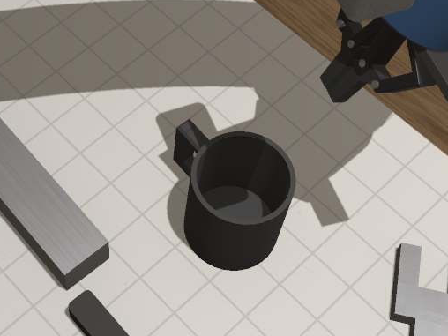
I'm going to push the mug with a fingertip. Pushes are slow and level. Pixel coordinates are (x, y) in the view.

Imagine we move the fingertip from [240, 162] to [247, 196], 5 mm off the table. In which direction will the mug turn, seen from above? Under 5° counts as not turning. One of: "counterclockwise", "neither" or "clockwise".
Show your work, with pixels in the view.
In the view, it goes mostly down.
The center of mass is at [230, 199]. Projected to the push's height, it's at [225, 217].
The push's line passes right of the center of mass.
Pushing down, right of the center of mass, turns it clockwise.
Answer: clockwise
